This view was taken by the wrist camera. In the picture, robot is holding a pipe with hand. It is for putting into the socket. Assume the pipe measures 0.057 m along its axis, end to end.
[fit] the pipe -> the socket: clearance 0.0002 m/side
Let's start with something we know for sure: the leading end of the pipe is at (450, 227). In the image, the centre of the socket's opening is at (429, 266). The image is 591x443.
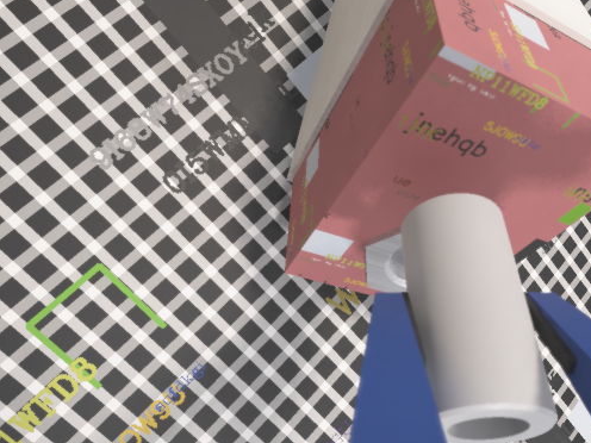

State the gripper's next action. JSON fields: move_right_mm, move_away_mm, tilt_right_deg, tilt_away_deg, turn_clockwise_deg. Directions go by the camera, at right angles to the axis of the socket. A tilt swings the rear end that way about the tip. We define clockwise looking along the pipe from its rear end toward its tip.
{"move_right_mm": -8.9, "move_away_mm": 37.4, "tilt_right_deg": 0, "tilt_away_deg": 0, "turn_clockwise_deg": 0}
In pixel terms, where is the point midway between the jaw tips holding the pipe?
(462, 298)
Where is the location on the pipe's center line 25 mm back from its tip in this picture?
(464, 301)
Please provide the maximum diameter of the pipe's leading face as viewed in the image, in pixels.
103
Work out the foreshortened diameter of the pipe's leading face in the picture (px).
61
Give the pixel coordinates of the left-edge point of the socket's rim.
(390, 271)
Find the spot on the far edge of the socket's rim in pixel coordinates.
(433, 286)
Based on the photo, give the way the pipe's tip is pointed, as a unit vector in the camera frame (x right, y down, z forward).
[0.00, -0.80, 0.60]
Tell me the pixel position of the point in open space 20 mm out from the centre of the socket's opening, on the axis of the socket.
(435, 313)
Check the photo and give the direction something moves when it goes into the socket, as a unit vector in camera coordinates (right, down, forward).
[0.00, -0.80, 0.60]
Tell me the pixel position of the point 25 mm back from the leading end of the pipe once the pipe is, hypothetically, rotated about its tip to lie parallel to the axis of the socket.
(464, 301)
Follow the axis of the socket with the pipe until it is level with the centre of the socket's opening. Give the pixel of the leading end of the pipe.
(445, 196)
